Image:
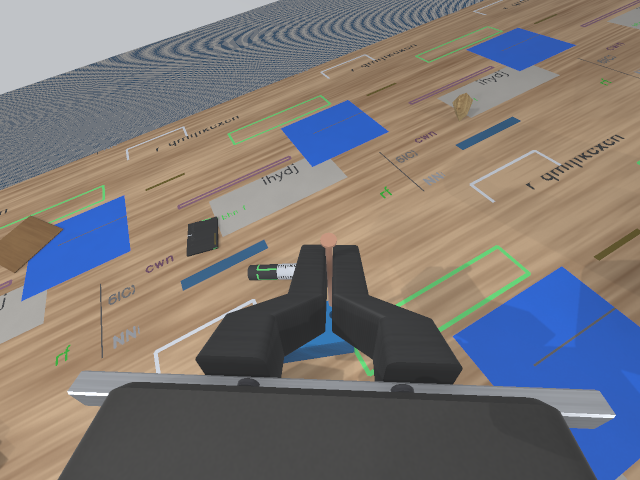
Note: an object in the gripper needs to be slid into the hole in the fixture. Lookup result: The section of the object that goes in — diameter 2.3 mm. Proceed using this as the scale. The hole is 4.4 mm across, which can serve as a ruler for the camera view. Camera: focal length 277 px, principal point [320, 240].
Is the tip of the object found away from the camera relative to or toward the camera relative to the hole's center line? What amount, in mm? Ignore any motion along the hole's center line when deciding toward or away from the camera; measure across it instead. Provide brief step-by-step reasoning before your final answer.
Bottom at [331, 306], hole at [333, 314]
Gap along the axis ≈ 7.9 mm
Pushed straight in, it lands at [332, 312]
Its miss has a component of 2.4 px away from the camera
Scale that way ≈ 1.88 px/mm
Offset = 2.4 / 1.88 = 1.3 mm
So: away, 1.3 mm
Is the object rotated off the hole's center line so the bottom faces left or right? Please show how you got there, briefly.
Bottom at [331, 306]
50 mm back along its center line: [329, 257]
If it were straight, that would be at [316, 252]
The difference has a component of 10.9 px right
At about 2.91 px/mm, that's 10.9 / 2.91 = 3.7 mm
Its back end leans asin(3.7 / 50) = 4° that way, so its bottom points left
So: left
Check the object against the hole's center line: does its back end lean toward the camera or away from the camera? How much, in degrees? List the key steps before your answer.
If it were straight, the object would be seen about 22° from end-on
It's seen about 19° from end-on
Its back end leans 22 - 19 = 3° toward the camera, so its bottom points away from the camera
So: toward, 3°
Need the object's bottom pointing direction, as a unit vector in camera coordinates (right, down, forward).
[0.05, 0.54, 0.84]
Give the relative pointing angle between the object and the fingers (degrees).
72°
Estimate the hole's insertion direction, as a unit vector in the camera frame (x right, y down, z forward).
[0.14, 0.57, 0.81]
